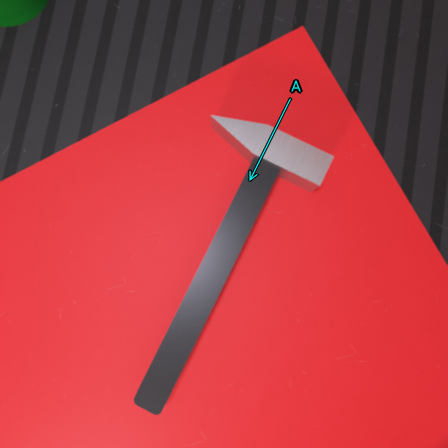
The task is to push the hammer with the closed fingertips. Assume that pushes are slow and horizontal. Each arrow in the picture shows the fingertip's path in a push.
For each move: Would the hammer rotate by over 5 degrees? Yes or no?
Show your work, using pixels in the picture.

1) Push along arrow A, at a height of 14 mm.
Center of mass: (268, 168)
Path: (290, 98) to (250, 179)
Looking along the push, its line passes 11 mm right of the center of mass.
Pushing on the right turns it counterclockwise.
Answer: Yes
